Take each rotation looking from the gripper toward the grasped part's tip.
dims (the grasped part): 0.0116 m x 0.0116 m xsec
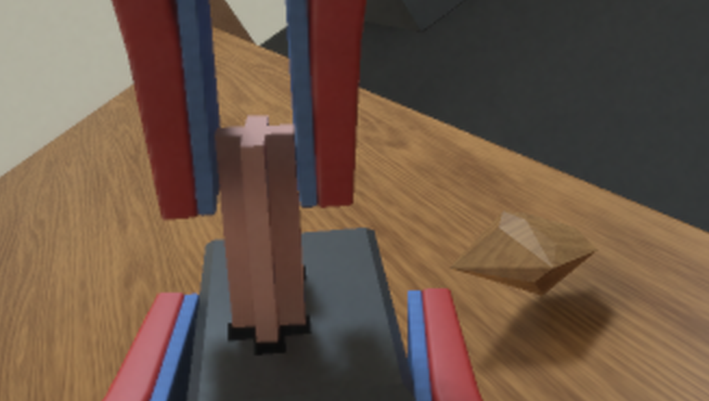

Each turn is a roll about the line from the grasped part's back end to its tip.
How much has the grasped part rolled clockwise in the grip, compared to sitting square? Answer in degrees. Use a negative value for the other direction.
+4

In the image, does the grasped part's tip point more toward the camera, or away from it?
away
